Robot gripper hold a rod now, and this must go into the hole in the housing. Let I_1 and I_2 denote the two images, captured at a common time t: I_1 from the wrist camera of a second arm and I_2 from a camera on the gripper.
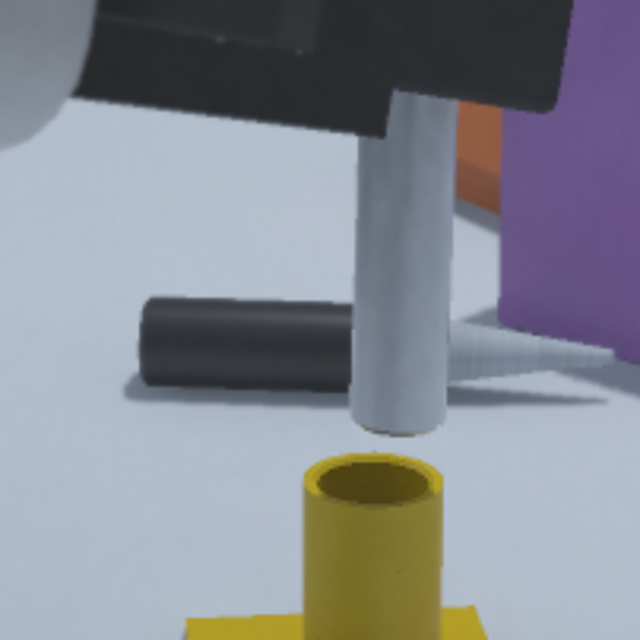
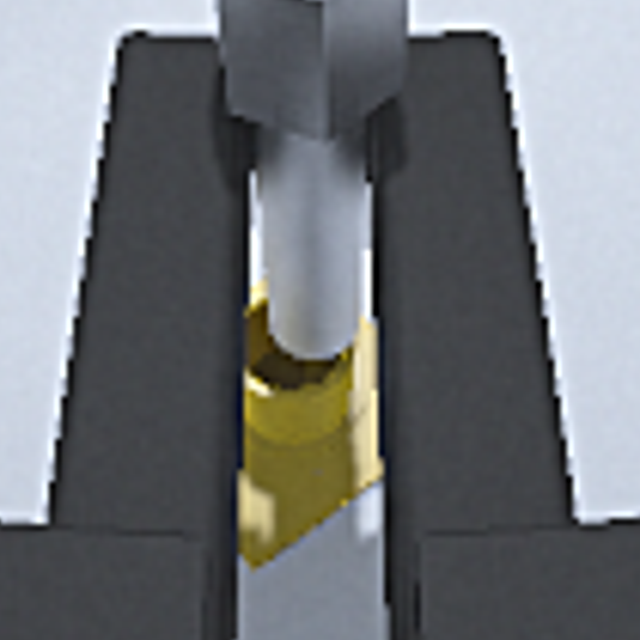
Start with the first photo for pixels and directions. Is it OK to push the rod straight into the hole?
No. Tilt the rod's rear end 3° towards the camera, pivoting on its tip. Move the rod 3.0 mm left and 1.6 mm away from the camera. Then slide it straight in.
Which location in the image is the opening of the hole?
(373, 479)
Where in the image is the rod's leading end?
(397, 423)
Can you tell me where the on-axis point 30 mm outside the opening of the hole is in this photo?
(375, 251)
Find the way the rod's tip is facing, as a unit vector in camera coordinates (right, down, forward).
[-0.02, 0.98, 0.20]
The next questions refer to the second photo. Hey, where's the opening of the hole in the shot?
(290, 341)
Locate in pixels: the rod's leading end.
(314, 321)
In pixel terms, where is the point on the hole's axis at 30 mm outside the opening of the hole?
(285, 264)
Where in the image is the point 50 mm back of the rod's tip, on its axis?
(310, 144)
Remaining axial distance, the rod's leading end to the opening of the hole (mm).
8.2 mm
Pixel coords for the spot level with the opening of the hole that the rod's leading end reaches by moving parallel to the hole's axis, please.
(315, 340)
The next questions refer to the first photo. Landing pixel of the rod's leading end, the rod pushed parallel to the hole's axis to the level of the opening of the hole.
(397, 484)
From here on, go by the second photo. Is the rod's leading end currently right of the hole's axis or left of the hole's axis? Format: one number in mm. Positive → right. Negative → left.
+3.4
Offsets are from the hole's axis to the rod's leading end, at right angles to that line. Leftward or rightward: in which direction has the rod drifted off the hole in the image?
Rightward
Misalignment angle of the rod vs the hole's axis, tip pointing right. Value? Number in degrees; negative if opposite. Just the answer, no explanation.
0
